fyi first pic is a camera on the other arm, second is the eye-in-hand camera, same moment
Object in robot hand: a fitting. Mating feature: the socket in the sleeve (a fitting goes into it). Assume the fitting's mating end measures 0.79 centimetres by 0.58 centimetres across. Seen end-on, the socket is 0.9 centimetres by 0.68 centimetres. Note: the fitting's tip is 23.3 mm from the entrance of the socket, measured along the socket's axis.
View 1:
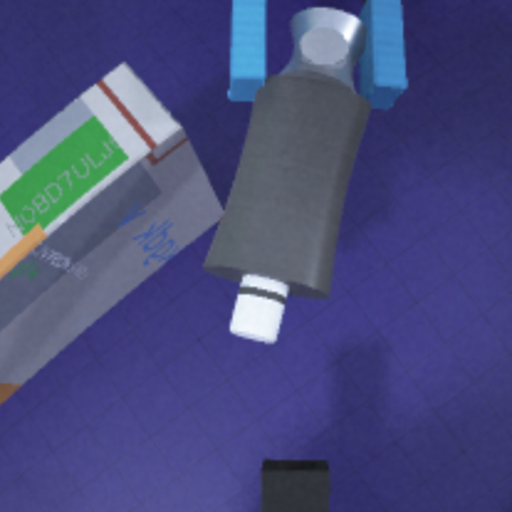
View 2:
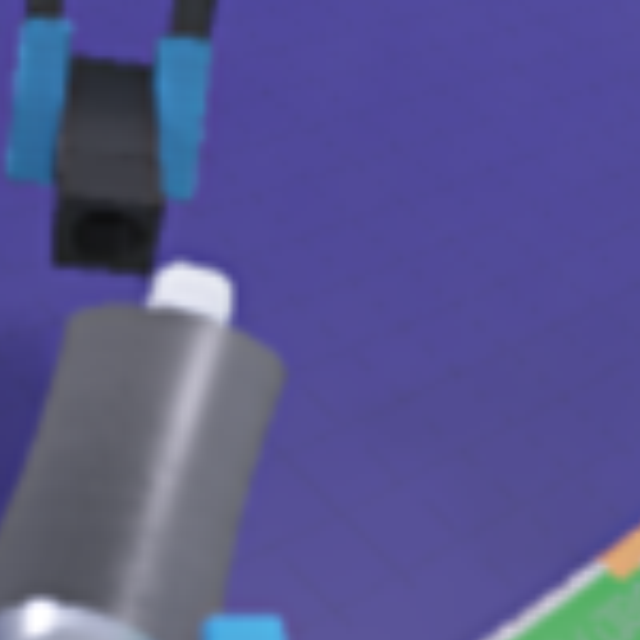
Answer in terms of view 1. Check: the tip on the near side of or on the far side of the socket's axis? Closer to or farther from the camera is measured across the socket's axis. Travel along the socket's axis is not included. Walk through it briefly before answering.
View 1: tip at [252, 336], socket at [295, 465]
View 2: tip at [194, 289], socket at [107, 236]
Let g be the gap along the axis, d the offset away from view 1's camera, and s the offset to the right in view 1
s ≈ -7.5 mm
In view 1 it looks 20.9 mm out along the axis: 0.98 g + 0.22 d + 0.01 s = 20.9
In view 2 it looks 5.6 mm out along the axis: 0.51 g + 0.85 d - 0.11 s = 5.6
Solving: g = 23.3 mm, d = -8.3 mm
Final answer: near side
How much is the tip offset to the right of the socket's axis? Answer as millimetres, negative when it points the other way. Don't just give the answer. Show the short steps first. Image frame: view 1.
Tip at [252, 336], socket at [295, 465]
Gap along the axis ≈ 23.3 mm
Pushed straight in, it lands at [252, 476]
Its miss has a component of 42.8 px left
Scale that way ≈ 5.72 px/mm
Offset = 42.8 / 5.72 = 7.5 mm
Final answer: -7.5
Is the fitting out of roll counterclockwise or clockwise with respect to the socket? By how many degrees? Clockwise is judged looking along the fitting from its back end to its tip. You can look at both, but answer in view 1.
counterclockwise, 1°
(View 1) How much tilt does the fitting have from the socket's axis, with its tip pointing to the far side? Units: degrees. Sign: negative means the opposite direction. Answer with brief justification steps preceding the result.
If it were straight, the fitting would be seen about 90° from end-on
It's seen about 99° from end-on
Its back end leans 99 - 90 = 9° to the far side, so its tip points to the near side
Final answer: -9
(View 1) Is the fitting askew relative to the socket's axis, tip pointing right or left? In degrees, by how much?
left, 13°
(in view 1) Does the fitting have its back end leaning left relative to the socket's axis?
no
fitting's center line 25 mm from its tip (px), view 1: [287, 198]
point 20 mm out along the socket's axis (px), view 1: [296, 355]
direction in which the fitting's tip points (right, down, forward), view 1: [-0.23, 0.97, -0.12]
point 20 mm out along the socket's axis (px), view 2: [110, 334]
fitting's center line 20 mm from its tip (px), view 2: [152, 429]
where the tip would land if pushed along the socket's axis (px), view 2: [181, 178]
